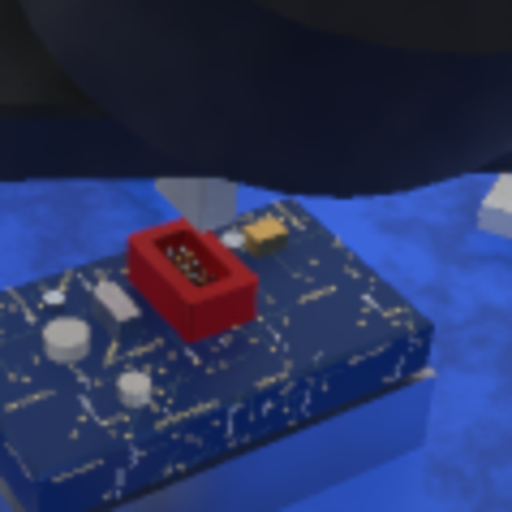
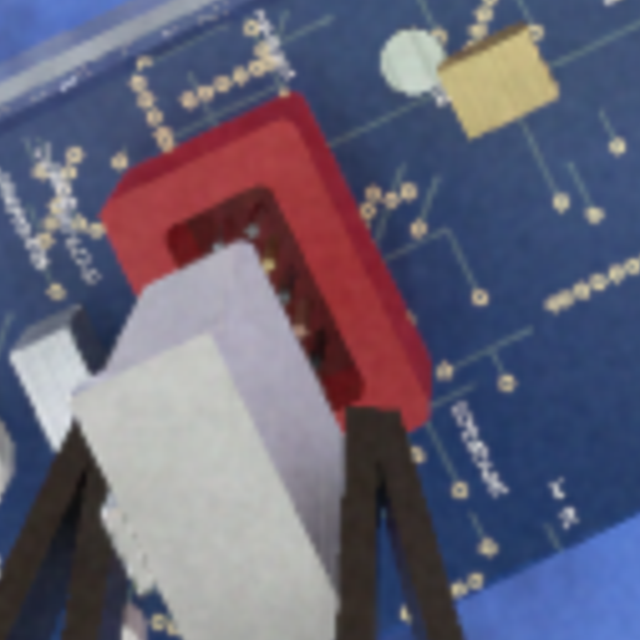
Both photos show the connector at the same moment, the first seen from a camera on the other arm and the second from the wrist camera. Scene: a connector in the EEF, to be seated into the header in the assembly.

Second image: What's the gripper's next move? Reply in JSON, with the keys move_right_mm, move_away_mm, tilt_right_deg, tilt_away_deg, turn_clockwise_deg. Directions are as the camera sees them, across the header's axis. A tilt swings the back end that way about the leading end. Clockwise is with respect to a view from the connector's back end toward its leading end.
{"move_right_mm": 0.0, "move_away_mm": -0.1, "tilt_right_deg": 0, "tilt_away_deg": 0, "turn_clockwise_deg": 0}
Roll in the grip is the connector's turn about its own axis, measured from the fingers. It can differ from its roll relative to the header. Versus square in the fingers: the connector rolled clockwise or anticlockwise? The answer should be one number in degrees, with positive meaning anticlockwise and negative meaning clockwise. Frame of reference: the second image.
26
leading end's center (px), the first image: (194, 205)
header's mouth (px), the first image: (191, 257)
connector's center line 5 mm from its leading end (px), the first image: (196, 181)
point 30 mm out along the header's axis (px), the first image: (199, 112)
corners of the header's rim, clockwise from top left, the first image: (149, 240), (187, 228), (234, 275), (196, 288)
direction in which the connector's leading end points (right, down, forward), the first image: [-0.07, 0.81, 0.58]
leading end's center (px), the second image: (248, 376)
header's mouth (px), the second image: (265, 313)
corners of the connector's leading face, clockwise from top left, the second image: (137, 289), (248, 235), (358, 464), (247, 518)
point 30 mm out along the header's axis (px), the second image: (210, 508)
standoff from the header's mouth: 11.3 mm
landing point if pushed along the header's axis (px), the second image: (265, 315)
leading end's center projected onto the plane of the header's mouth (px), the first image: (191, 258)
